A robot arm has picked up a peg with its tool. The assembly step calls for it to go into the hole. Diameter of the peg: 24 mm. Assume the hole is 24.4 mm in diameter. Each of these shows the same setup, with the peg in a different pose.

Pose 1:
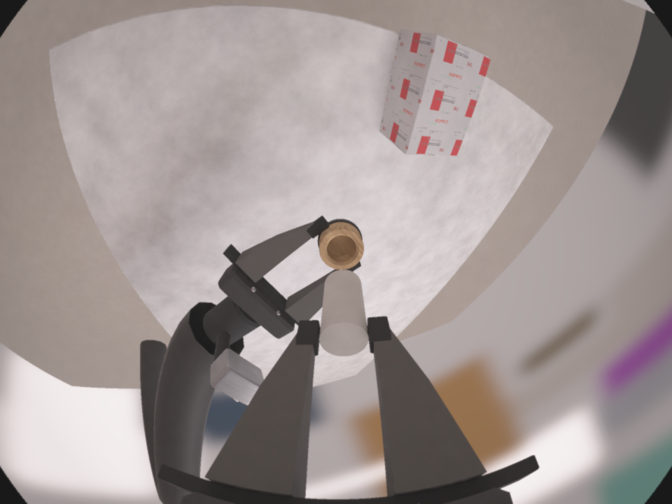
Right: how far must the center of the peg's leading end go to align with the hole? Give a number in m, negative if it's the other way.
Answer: 0.003
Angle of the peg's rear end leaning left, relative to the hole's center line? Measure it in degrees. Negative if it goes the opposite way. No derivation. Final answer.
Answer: 4
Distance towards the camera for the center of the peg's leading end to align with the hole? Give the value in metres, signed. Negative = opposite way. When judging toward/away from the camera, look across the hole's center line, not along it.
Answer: 0.003

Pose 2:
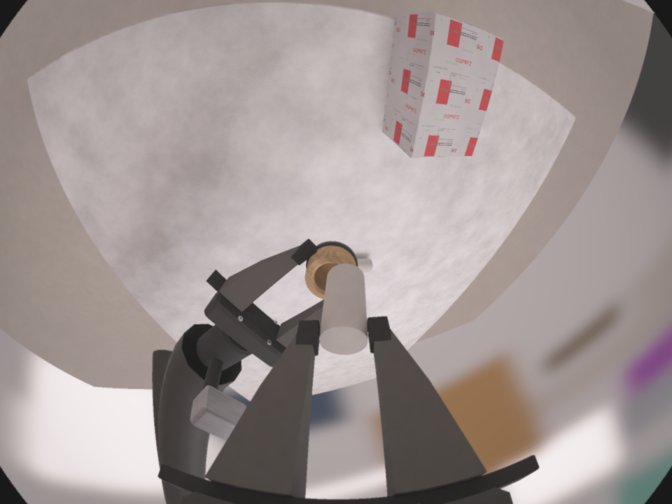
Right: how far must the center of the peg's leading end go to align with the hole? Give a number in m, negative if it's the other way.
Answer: -0.010
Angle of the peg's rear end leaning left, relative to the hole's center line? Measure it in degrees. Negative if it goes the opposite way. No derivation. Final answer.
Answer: 2
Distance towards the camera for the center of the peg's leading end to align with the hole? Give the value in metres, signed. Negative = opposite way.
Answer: -0.009

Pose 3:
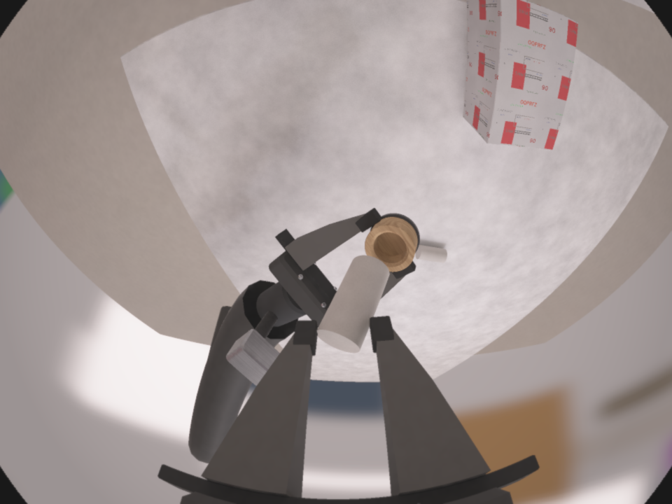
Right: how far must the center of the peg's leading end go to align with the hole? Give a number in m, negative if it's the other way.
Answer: 0.005

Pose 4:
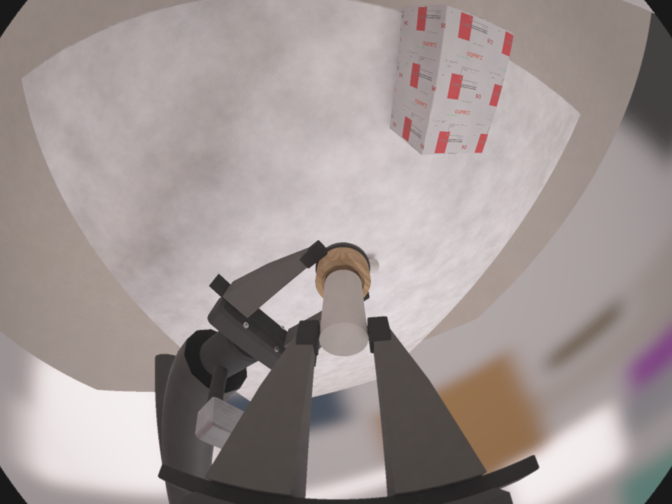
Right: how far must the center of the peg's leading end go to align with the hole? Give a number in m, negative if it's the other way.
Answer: 0.000
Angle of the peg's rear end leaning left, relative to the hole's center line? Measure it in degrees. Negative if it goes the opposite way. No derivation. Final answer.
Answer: 0
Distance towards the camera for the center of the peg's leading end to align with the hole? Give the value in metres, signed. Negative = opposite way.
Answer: 0.000

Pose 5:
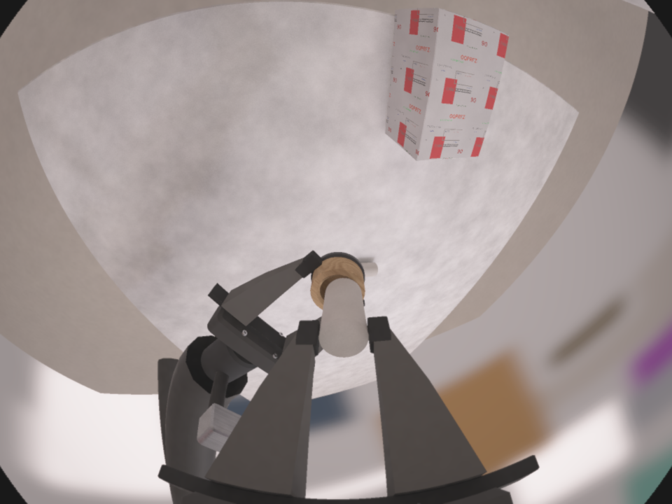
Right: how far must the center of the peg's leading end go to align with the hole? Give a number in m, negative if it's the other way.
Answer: -0.004
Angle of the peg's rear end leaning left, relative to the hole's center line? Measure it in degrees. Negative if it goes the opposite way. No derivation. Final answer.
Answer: 0
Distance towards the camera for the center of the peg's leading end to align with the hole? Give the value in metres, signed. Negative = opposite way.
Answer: 0.000

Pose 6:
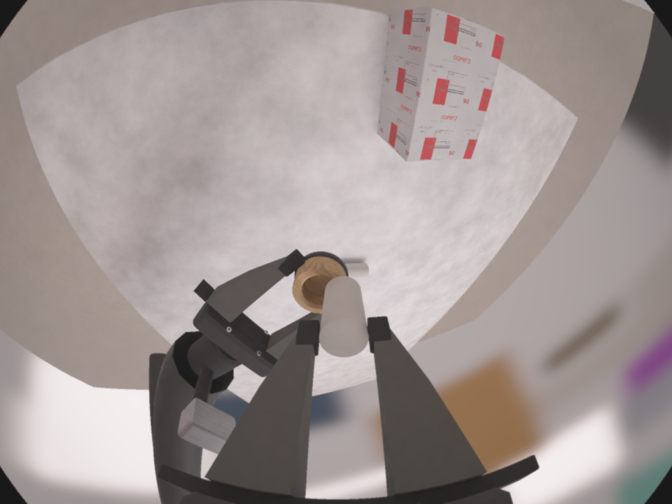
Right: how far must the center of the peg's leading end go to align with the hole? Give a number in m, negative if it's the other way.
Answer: -0.016
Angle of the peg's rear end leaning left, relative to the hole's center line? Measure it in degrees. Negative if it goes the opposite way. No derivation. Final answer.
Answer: 1
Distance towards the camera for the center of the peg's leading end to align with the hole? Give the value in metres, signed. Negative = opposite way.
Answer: -0.002

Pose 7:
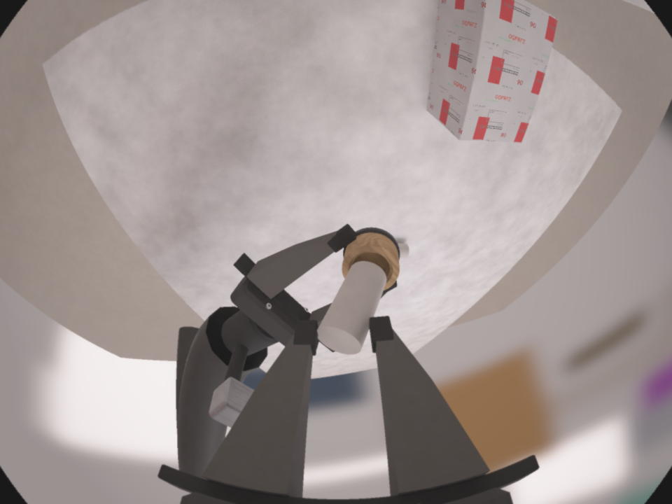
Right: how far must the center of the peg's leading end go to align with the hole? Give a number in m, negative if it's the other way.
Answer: 0.002
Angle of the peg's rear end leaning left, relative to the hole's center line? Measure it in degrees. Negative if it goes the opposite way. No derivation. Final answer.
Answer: 14
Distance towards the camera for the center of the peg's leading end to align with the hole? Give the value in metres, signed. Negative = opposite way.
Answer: 0.001

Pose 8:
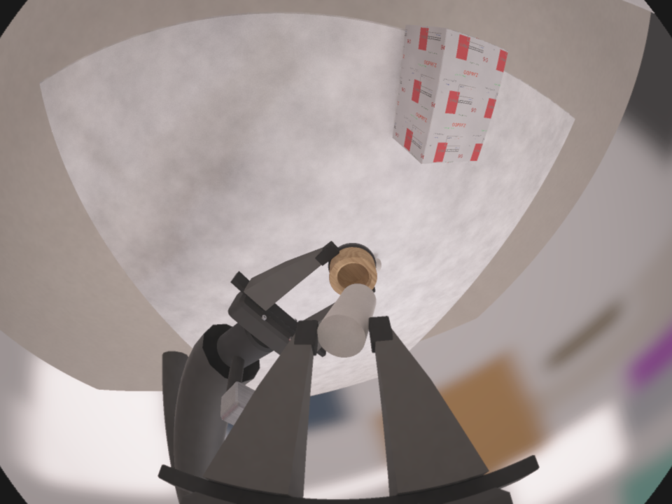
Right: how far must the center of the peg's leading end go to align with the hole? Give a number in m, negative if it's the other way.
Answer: -0.002
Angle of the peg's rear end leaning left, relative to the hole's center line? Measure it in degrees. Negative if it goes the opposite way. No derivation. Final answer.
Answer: 12
